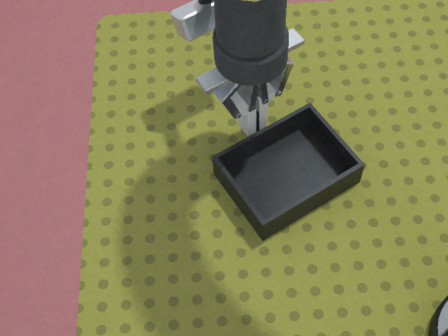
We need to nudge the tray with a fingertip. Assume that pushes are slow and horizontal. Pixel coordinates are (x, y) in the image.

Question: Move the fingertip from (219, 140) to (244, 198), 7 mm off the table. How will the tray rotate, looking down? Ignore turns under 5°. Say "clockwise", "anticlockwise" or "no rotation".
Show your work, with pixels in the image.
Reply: In the image, it goes mostly down.
The center of mass is at (286, 172).
The push's line passes left of the center of mass.
Pushing down, left of the center of mass, turns it counterclockwise.
Answer: anticlockwise
